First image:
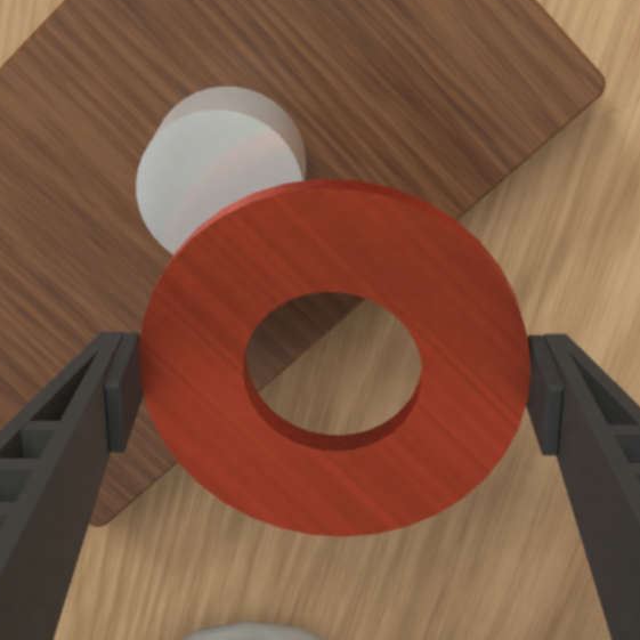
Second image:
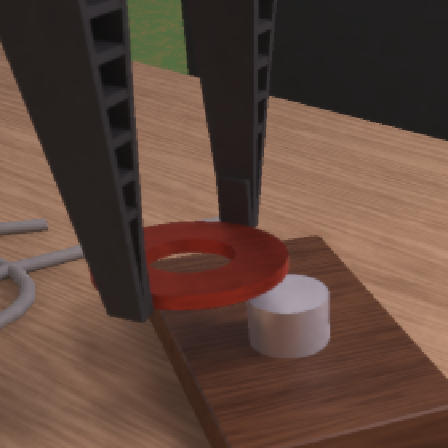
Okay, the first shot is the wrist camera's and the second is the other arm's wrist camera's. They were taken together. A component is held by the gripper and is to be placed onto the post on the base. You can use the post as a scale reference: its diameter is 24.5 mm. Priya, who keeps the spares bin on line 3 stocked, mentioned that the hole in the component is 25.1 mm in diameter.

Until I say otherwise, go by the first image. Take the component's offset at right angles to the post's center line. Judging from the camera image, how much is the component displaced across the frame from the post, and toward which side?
20 mm toward the right
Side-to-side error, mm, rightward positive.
20 mm
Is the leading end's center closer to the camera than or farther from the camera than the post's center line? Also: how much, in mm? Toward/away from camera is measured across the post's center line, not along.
Farther, 19 mm
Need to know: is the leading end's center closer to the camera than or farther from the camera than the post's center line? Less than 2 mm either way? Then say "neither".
Farther
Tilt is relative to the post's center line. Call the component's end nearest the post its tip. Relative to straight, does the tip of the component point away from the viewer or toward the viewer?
toward
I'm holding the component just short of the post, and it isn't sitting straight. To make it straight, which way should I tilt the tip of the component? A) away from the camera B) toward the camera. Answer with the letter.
A
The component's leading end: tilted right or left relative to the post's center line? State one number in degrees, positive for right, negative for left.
3
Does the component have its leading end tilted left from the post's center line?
No
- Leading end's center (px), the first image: (333, 359)
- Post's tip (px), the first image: (219, 191)
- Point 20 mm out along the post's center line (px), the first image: (204, 238)
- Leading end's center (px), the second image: (191, 269)
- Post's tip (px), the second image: (287, 293)
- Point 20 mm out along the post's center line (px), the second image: (284, 231)
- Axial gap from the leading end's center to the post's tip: 11 mm
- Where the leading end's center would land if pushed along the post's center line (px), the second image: (195, 305)
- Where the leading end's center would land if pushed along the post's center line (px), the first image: (333, 325)
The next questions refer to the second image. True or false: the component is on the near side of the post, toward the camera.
True
